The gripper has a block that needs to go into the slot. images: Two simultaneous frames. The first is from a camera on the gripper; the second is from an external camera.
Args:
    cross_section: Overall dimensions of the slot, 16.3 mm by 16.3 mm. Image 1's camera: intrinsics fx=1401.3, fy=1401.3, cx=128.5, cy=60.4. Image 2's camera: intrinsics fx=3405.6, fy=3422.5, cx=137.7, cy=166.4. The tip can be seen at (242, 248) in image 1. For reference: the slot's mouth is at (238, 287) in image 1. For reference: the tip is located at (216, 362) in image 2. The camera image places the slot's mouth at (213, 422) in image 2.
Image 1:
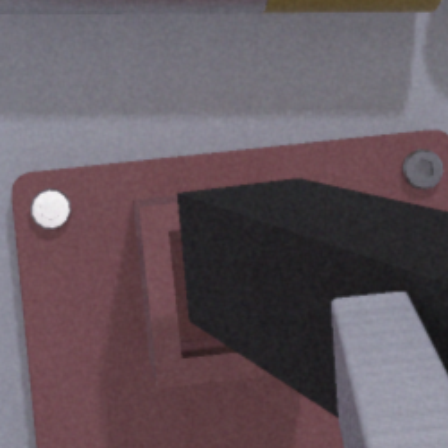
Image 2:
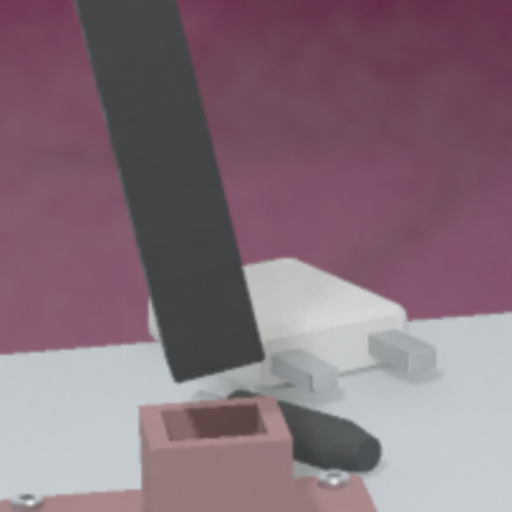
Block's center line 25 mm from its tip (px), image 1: (318, 279)
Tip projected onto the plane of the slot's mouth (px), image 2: (218, 433)
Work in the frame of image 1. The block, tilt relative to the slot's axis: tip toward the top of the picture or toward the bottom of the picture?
Up
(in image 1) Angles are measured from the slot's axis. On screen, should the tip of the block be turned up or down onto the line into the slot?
down
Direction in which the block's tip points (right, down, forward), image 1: [-0.23, 0.00, 0.97]
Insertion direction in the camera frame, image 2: [0.04, 0.97, 0.24]
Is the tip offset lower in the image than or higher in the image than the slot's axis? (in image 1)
Higher
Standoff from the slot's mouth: 1.2 cm
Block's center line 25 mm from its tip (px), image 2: (179, 216)
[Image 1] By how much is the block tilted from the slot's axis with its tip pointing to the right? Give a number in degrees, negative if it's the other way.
-11.6
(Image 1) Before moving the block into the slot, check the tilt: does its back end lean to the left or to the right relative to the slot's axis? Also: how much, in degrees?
11.6° right
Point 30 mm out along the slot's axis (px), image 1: (269, 317)
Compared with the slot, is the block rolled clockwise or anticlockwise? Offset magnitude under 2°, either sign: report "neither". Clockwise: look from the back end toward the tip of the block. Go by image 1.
neither
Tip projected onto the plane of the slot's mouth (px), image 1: (231, 241)
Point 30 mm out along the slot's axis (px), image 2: (206, 247)
